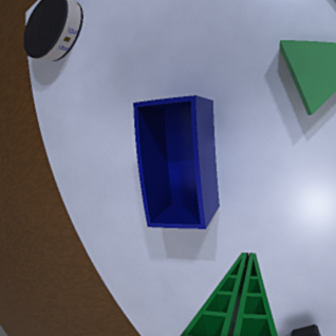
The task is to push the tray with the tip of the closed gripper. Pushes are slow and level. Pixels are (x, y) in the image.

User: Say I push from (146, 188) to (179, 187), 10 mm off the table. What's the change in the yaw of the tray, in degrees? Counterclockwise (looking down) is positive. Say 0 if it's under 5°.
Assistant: 22

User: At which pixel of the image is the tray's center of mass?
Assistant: (181, 159)

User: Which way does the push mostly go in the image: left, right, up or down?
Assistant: right
